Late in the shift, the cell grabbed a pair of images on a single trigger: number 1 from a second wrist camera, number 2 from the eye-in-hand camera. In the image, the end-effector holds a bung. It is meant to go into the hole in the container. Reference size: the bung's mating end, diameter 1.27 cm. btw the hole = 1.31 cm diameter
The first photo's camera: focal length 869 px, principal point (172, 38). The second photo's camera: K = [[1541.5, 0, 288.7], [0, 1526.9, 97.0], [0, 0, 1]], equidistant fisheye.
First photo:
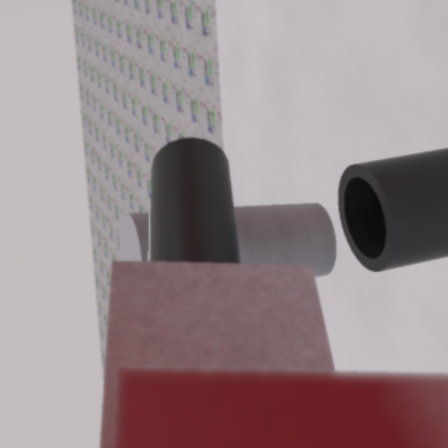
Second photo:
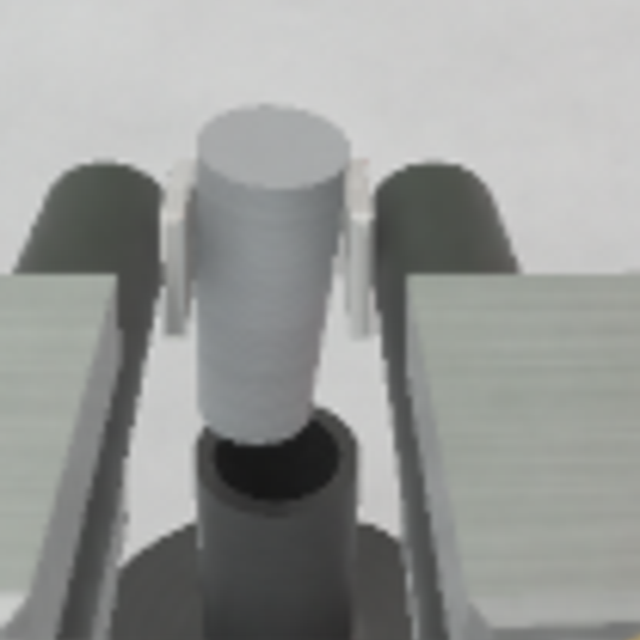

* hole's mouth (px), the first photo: (364, 217)
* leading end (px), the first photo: (319, 238)
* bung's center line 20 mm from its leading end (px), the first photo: (199, 252)
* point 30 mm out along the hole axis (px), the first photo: (187, 252)
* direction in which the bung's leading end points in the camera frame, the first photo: [0.95, -0.03, 0.30]
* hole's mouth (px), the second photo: (276, 454)
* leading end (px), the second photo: (254, 404)
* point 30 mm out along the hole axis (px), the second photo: (274, 227)
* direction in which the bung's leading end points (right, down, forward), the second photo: [-0.07, 0.86, 0.51]
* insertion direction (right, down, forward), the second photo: [0.00, 0.84, 0.55]
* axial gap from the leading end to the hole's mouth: 7.8 mm
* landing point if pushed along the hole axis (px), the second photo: (255, 458)
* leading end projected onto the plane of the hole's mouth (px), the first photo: (363, 230)

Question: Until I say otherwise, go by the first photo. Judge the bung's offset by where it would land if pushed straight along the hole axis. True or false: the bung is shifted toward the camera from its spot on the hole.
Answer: False

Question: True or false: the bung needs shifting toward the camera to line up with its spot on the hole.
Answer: True

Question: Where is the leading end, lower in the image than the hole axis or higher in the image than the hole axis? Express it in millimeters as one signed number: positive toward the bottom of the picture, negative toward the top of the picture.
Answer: 1.9

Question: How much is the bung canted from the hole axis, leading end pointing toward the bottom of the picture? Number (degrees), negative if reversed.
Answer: 4
